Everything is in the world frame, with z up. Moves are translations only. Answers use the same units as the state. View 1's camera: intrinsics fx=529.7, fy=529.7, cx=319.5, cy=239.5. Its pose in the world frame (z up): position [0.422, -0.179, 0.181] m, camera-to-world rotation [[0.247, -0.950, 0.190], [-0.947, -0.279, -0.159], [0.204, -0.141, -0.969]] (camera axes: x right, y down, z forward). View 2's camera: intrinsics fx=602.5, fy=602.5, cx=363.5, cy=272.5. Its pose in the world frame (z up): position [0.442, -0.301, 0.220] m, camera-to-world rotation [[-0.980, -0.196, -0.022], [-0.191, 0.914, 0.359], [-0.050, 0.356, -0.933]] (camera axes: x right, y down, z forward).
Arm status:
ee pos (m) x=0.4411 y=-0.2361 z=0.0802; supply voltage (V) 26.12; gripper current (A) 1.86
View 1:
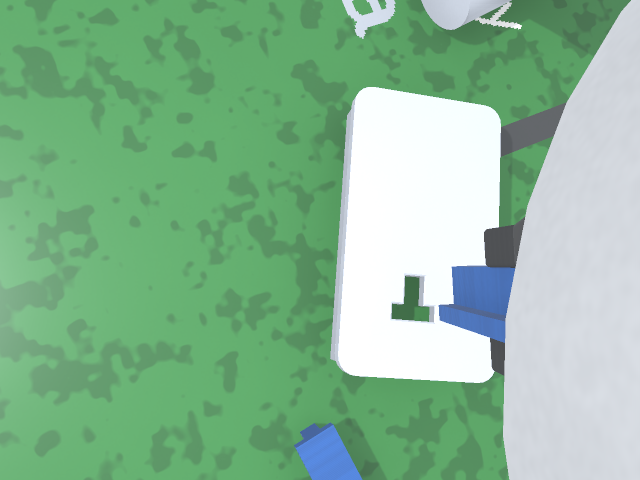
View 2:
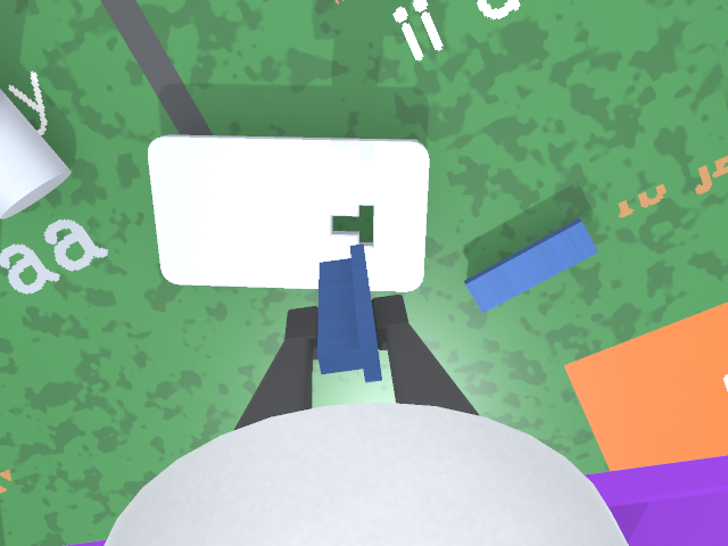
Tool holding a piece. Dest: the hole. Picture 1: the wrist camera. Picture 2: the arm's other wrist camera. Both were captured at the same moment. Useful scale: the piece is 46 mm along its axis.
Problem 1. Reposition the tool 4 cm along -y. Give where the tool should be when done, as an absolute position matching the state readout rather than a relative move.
x=0.4411 y=-0.2761 z=0.0802

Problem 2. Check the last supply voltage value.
26.12 V
